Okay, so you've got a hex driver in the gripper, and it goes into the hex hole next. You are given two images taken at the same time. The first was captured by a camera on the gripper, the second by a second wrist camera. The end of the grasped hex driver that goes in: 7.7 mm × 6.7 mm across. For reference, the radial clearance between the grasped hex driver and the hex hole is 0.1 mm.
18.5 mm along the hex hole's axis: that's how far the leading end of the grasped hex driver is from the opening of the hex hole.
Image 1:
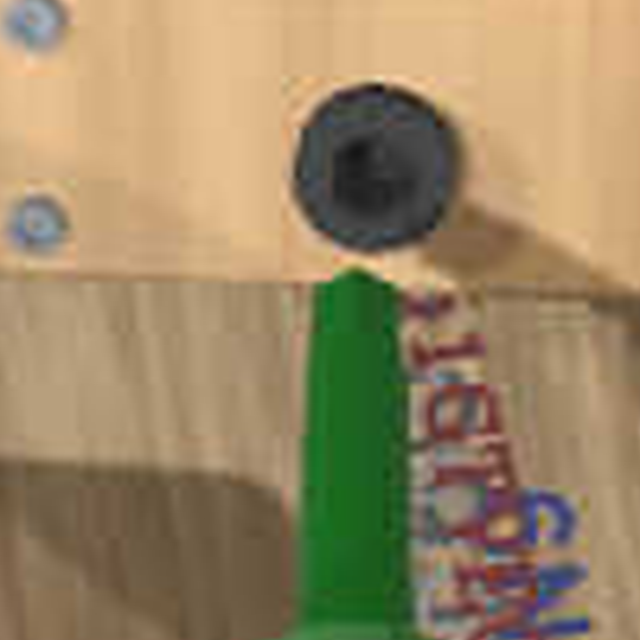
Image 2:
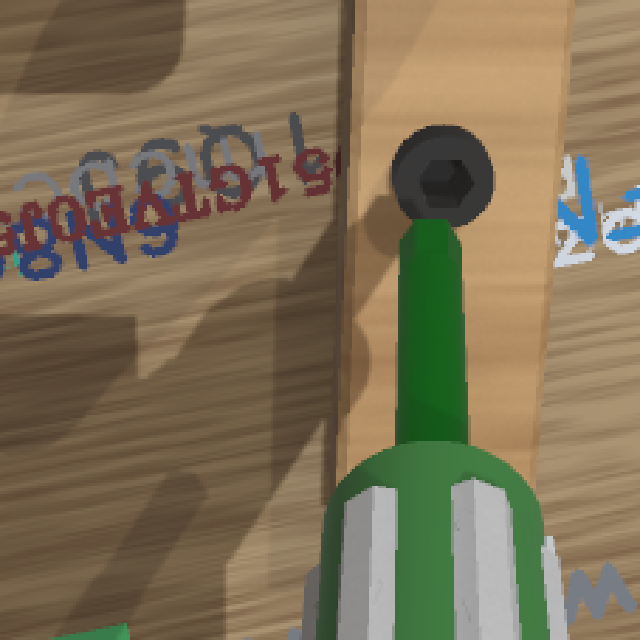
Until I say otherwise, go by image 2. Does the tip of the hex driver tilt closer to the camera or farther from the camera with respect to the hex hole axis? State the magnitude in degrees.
closer, 1°

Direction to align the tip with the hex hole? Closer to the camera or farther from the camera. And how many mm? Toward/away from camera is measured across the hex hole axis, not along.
farther, 2 mm

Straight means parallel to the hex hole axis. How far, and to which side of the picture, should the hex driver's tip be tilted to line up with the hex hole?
8° to the left

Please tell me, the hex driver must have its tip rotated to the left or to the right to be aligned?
To the left.

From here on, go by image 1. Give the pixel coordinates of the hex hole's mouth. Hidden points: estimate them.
[373, 177]

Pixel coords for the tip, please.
[356, 307]

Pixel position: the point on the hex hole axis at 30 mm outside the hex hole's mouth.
[346, 306]

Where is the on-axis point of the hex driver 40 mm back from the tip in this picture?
[355, 595]

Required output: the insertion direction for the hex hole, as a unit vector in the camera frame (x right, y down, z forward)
[0.07, -0.29, 0.95]

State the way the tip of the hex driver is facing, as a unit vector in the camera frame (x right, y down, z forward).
[0.00, -0.41, 0.91]

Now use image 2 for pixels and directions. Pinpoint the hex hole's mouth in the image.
[445, 183]

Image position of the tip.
[430, 241]

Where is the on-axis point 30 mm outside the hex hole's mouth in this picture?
[480, 281]

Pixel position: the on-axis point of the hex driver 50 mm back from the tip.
[432, 478]

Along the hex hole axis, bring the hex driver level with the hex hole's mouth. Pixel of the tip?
[411, 183]

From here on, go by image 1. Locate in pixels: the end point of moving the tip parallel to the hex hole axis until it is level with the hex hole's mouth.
[372, 228]

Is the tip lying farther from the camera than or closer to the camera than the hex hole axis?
farther

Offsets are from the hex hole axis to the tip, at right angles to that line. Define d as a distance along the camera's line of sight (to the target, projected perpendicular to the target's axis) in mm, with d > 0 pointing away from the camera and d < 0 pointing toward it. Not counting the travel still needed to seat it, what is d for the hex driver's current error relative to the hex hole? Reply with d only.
4
